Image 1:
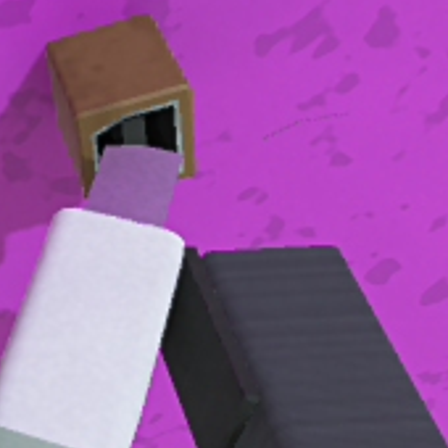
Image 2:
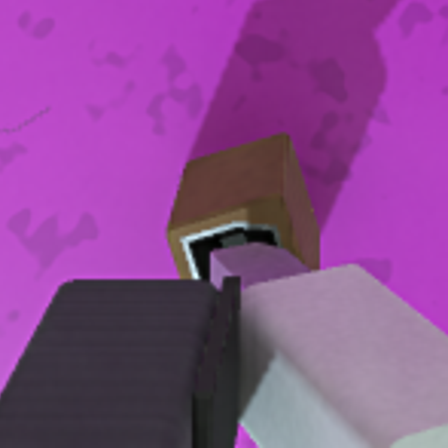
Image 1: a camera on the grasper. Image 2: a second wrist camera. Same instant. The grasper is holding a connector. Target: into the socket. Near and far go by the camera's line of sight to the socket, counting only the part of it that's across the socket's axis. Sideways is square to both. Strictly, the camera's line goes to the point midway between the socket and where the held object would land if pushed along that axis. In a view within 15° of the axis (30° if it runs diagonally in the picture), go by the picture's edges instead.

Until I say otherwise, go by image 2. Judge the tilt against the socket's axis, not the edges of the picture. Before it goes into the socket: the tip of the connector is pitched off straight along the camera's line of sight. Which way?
Away from the lens
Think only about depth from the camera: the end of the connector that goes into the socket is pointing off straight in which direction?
Away from the camera
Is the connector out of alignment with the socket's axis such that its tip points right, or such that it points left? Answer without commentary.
left
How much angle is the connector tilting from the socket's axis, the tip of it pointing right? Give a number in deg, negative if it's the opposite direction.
-23
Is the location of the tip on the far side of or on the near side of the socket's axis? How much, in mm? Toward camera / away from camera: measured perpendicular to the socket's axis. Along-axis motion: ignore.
near side, 0.6 mm
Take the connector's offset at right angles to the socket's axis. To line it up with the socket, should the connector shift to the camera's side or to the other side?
the other side
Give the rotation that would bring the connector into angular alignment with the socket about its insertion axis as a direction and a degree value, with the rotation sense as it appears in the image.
anticlockwise 17 deg
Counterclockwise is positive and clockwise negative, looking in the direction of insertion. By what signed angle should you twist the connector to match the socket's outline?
+17°
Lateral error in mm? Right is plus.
0.9 mm
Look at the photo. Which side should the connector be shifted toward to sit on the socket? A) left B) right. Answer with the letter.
A
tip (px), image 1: (136, 174)
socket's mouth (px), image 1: (137, 148)
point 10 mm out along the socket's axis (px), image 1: (164, 208)
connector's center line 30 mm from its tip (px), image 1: (65, 398)
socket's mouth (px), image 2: (241, 272)
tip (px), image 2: (248, 288)
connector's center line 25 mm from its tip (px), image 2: (370, 411)
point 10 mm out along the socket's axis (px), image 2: (232, 331)
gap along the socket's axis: 3.8 mm
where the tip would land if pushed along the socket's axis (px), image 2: (251, 267)
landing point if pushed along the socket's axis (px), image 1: (127, 152)
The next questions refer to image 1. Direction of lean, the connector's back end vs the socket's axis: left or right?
left
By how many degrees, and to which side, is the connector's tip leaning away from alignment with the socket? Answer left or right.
25 degrees, right
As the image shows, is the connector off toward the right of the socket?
No
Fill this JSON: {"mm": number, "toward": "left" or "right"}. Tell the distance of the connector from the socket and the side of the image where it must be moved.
{"mm": 1.1, "toward": "right"}
